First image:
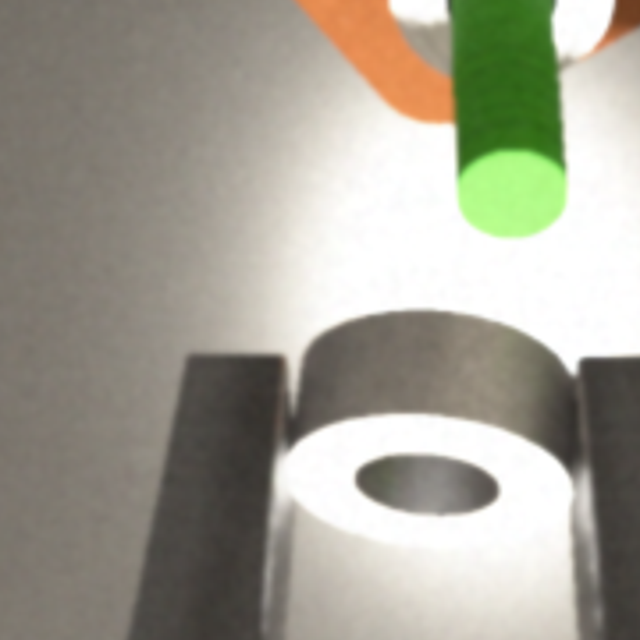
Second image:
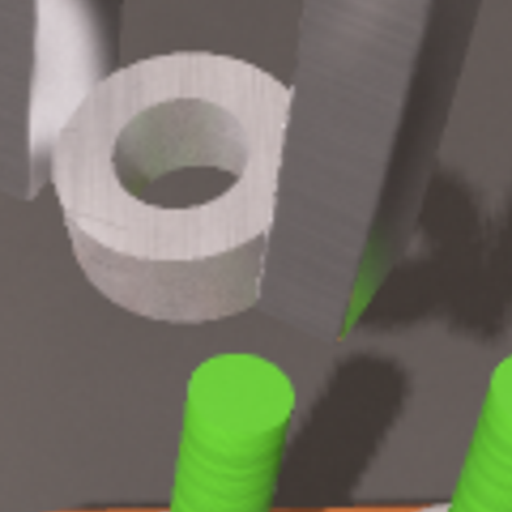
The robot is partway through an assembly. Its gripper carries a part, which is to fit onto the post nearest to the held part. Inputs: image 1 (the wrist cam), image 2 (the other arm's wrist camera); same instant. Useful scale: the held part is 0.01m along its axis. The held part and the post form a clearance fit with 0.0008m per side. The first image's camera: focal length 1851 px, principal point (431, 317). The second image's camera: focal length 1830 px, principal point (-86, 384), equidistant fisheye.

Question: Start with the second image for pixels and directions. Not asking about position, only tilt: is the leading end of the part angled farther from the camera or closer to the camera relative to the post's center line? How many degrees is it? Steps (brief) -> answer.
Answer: Leading end at (194, 218)
10 mm back along its center line: (181, 155)
If it were straight, that would be at (204, 139)
The difference has a component of 16.0 px closer to the camera
At about 7.09 px/mm, that's 16.0 / 7.09 = 2.3 mm
Its back end leans asin(2.3 / 10) = 13° that way, so its leading end points farther from the camera
Answer: Farther, 13 degrees

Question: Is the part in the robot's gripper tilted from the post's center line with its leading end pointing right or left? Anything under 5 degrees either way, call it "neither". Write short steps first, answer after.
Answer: Leading end at (194, 218)
10 mm back along its center line: (181, 155)
If it were straight, that would be at (204, 139)
The difference has a component of 19.7 px left
At about 10.91 px/mm, that's 19.7 / 10.91 = 1.8 mm
Its back end leans asin(1.8 / 10) = 10° that way, so its leading end points right
Answer: Right

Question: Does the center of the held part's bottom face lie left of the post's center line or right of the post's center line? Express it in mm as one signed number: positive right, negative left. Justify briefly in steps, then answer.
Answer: Leading end at (194, 218), post at (241, 393)
Gap along the axis ≈ 22.5 mm
Pushed straight on, it lands at (173, 375)
Its miss has a component of 70.0 px left
Scale that way ≈ 9.57 px/mm
Offset = 70.0 / 9.57 = 7.3 mm
Answer: -7.3
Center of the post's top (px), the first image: (512, 197)
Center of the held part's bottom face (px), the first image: (437, 377)
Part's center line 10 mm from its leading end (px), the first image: (427, 480)
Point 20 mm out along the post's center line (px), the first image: (519, 341)
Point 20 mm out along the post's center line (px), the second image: (265, 255)
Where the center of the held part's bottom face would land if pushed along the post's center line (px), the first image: (436, 213)

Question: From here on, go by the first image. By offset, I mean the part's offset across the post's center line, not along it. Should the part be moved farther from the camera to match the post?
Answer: No

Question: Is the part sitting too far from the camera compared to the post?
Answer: Yes
